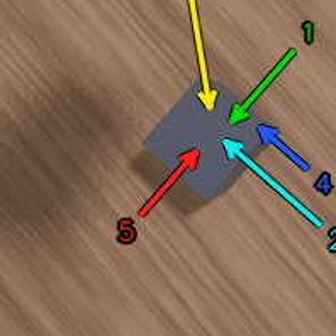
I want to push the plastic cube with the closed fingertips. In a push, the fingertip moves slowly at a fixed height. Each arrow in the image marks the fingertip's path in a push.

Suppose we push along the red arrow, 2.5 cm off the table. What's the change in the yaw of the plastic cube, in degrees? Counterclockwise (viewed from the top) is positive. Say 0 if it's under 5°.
0
